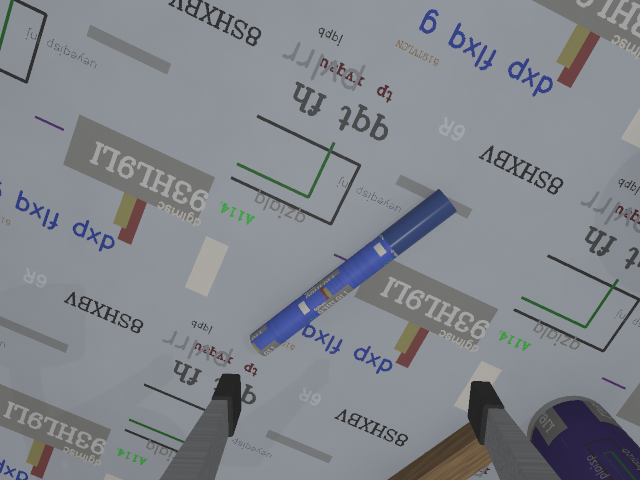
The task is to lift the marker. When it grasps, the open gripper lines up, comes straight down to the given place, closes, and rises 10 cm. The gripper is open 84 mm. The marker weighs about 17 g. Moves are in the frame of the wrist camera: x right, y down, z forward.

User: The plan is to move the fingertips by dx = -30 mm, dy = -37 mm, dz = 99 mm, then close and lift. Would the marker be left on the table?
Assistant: Yes
